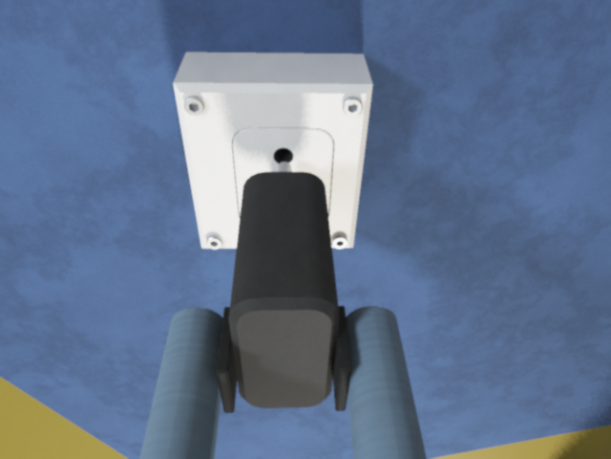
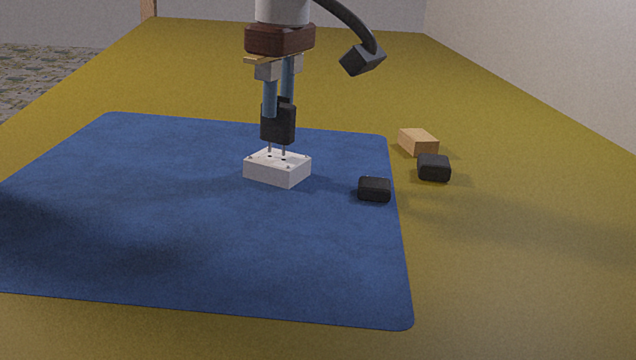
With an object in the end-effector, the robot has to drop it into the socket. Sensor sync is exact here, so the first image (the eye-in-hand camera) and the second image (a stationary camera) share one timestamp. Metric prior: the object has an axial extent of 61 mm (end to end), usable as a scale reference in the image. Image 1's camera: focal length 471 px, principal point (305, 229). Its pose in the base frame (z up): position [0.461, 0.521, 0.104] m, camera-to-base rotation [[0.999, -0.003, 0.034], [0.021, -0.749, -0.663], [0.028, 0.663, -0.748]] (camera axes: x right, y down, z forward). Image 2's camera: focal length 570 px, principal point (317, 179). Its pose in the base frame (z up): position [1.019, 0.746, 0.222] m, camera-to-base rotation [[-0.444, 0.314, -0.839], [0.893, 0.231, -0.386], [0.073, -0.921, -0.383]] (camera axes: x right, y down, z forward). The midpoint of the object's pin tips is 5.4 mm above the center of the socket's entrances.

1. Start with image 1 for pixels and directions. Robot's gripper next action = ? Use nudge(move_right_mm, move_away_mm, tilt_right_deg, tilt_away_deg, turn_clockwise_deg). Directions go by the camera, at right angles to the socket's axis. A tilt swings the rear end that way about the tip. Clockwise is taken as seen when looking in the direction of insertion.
nudge(-0.3, -0.2, 0, 0, 0)

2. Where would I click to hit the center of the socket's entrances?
(283, 181)

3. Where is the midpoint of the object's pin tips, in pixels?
(284, 192)

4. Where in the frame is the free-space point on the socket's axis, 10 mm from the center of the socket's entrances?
(283, 201)

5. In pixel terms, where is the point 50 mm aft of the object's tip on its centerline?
(284, 322)

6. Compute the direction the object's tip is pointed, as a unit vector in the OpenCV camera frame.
[-0.03, -0.66, 0.75]

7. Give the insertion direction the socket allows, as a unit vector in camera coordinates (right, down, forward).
[-0.03, -0.66, 0.75]

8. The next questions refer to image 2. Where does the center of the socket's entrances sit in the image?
(276, 157)

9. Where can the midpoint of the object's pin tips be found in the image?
(276, 153)

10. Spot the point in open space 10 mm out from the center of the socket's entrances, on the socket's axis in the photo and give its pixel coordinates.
(276, 150)

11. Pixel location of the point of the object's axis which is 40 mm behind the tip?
(277, 121)

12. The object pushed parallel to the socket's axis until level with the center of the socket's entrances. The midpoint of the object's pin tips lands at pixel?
(276, 157)

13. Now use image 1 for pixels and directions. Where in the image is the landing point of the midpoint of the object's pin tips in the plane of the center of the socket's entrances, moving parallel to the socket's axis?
(284, 182)
